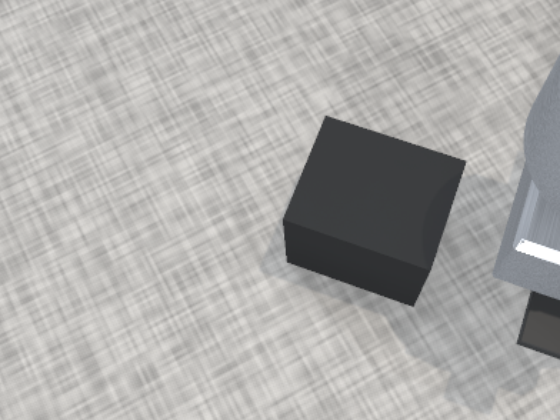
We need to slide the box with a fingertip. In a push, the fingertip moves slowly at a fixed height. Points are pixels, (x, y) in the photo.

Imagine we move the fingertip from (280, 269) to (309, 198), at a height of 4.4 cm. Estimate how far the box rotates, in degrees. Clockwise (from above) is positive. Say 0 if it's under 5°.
25

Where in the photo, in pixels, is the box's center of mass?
(371, 214)
